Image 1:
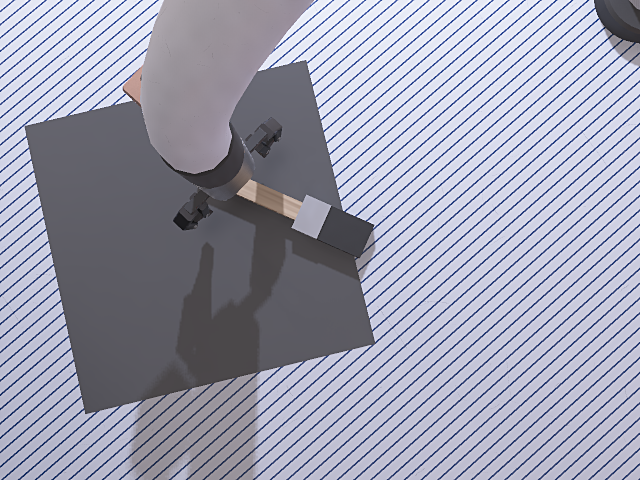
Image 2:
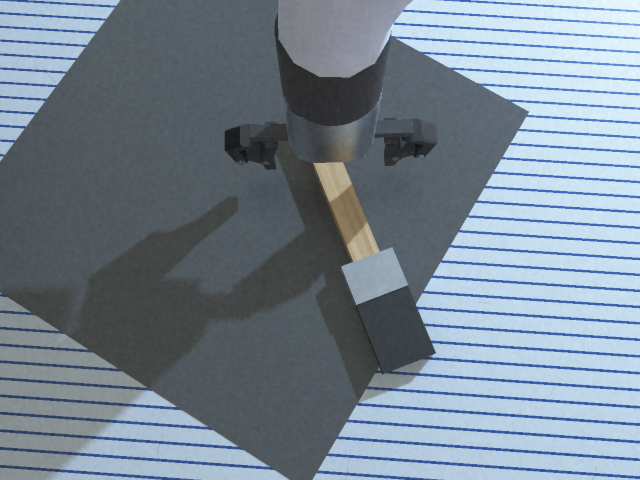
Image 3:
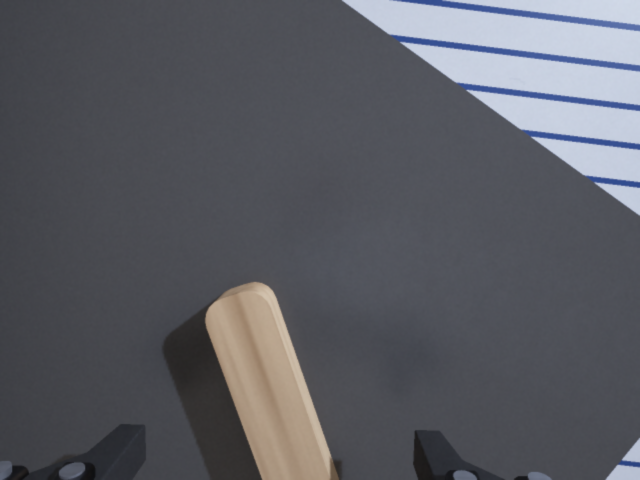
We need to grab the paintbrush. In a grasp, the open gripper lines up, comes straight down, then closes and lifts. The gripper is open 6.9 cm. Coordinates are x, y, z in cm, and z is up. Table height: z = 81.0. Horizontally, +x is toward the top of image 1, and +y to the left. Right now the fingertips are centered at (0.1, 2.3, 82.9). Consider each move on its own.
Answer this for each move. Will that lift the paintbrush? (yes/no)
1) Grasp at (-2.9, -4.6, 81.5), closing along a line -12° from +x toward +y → yes
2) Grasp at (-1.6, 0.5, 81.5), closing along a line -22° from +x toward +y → yes
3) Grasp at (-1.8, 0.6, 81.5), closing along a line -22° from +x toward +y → yes
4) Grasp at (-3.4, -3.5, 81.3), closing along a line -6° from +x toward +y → yes
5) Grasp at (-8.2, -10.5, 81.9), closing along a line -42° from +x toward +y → no
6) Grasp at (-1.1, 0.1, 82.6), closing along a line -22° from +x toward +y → no
